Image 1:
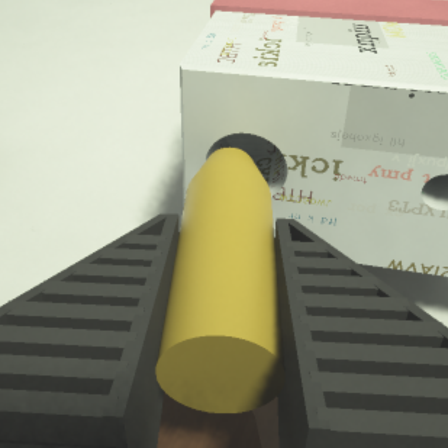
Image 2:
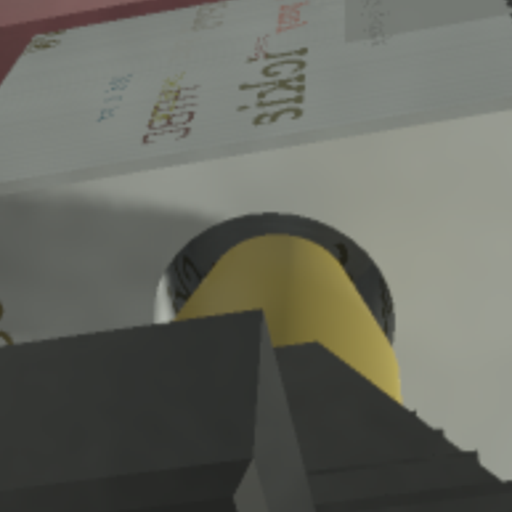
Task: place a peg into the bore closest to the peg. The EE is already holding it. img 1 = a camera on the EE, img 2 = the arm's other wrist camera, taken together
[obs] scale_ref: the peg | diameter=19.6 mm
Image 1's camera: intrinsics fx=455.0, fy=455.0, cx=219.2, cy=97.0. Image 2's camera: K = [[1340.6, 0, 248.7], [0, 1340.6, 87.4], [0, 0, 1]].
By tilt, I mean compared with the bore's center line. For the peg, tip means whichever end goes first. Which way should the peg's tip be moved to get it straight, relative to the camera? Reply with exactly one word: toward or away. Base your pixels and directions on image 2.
away

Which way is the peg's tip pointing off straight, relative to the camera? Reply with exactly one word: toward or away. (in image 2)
toward

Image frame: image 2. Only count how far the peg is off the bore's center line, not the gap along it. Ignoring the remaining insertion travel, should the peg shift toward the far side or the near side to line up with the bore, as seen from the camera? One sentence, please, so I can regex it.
It should shift toward the far side.

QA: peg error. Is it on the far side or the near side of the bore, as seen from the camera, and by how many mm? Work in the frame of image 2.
Near side, 4.0 mm
